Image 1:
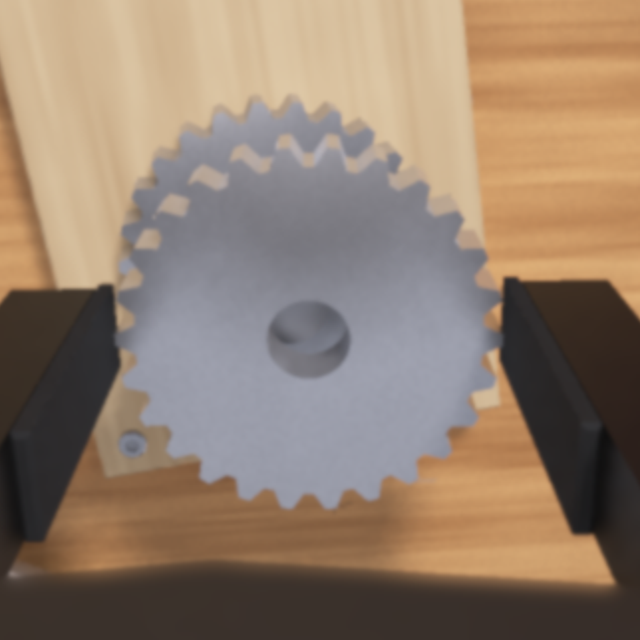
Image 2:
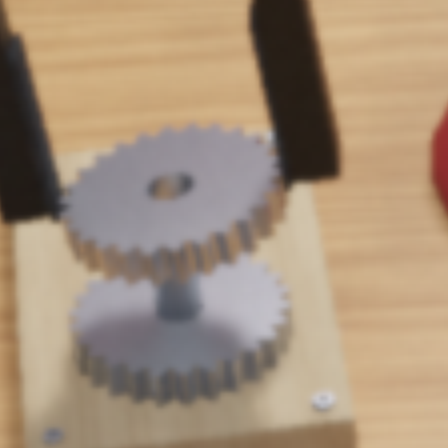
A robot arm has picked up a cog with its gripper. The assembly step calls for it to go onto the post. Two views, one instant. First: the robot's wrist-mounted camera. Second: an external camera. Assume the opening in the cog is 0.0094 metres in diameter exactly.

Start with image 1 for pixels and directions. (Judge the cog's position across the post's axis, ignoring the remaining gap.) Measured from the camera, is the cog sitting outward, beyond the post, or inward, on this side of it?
Outward
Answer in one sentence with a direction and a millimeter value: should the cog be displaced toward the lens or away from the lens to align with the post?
It should be displaced 0.7 mm toward the lens.
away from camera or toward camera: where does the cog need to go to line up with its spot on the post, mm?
toward camera, 0.7 mm
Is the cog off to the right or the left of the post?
It's off to the right.
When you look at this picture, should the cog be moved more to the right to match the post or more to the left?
left
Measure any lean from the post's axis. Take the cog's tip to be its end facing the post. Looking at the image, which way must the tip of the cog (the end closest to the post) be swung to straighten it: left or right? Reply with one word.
left
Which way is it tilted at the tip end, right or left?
right
